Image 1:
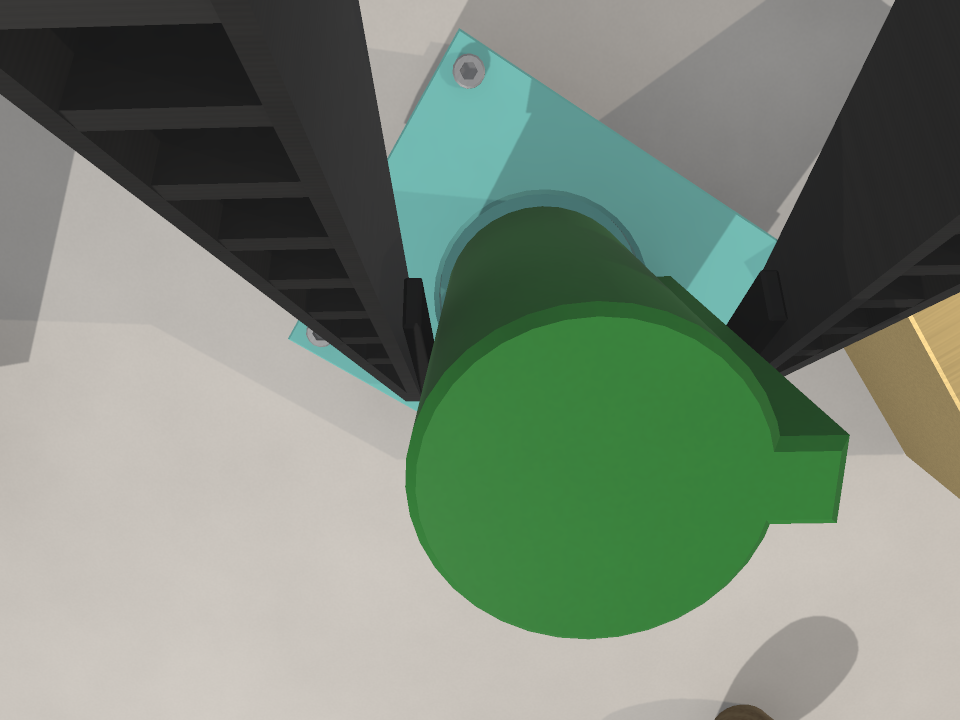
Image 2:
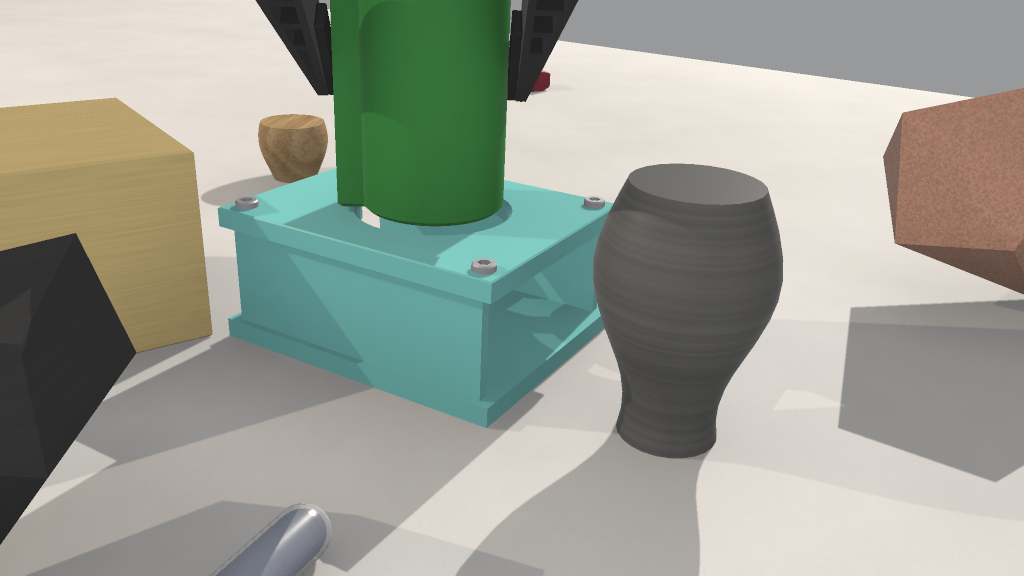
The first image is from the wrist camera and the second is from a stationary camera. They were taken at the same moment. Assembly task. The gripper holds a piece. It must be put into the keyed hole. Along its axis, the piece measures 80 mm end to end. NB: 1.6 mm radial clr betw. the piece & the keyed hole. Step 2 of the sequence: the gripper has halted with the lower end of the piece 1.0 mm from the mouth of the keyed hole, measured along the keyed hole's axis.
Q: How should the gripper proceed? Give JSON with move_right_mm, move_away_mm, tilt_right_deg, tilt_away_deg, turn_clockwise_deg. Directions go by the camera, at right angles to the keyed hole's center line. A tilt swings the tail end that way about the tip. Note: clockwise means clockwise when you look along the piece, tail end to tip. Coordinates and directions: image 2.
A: {"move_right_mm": 0.1, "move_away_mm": -0.4, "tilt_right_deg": 0, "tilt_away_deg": 0, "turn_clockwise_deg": 33}
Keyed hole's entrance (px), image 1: x=541, y=298
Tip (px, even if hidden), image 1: x=541, y=302
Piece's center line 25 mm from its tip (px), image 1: x=551, y=336
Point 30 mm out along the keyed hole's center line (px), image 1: x=553, y=341
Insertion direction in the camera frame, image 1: [0.01, -0.32, 0.95]
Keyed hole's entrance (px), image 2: x=433, y=207
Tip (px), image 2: x=433, y=203
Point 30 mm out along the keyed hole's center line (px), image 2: x=434, y=101
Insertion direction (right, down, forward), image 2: [-0.04, 0.91, 0.40]
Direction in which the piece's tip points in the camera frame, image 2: [-0.04, 0.91, 0.40]
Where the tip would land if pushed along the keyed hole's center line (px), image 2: x=433, y=207
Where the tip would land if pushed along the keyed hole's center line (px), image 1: x=541, y=300
